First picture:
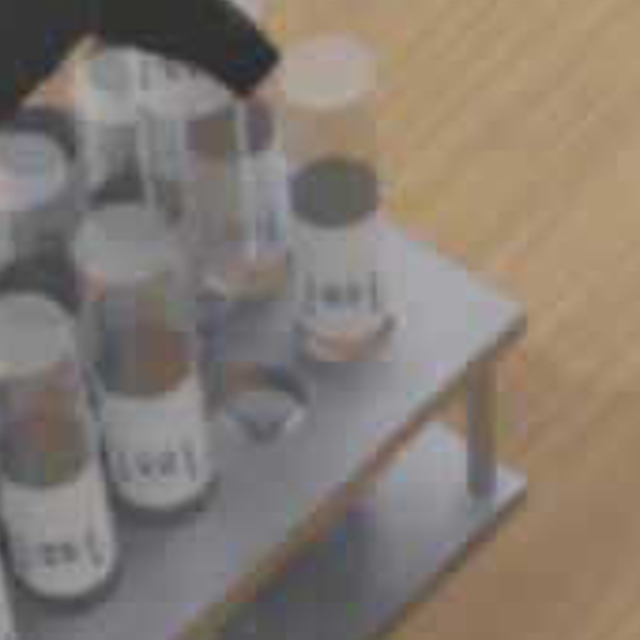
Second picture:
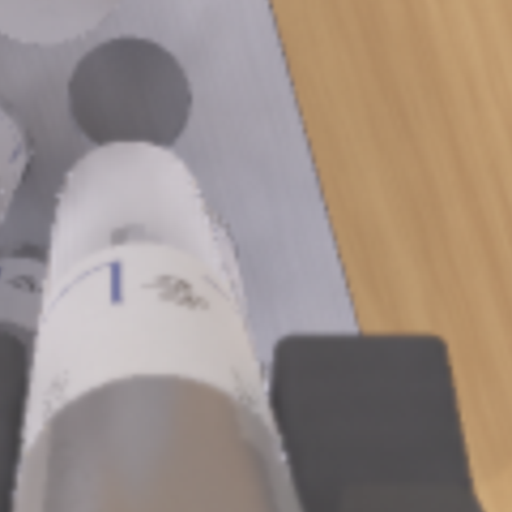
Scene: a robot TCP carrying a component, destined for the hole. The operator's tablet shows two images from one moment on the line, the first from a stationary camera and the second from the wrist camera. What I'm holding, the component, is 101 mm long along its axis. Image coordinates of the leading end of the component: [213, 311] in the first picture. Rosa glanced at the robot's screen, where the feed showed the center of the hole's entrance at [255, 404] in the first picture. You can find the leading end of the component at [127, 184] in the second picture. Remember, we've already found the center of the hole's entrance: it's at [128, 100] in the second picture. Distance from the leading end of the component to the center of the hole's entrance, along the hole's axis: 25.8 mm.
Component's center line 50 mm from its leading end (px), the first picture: [185, 79]
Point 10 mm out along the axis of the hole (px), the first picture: [250, 363]
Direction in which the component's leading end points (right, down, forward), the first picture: [-0.01, 0.49, 0.87]
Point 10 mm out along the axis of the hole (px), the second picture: [127, 113]
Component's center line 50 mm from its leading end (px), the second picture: [140, 340]
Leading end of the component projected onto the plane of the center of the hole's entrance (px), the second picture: [130, 142]
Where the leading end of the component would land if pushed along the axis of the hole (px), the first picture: [227, 420]

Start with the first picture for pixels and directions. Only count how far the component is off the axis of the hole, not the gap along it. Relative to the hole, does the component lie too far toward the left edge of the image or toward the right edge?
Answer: It lies too far toward the left edge.

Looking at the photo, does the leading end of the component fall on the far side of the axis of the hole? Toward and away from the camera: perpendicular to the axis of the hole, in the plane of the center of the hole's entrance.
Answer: No

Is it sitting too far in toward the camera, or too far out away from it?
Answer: Too far in toward the camera
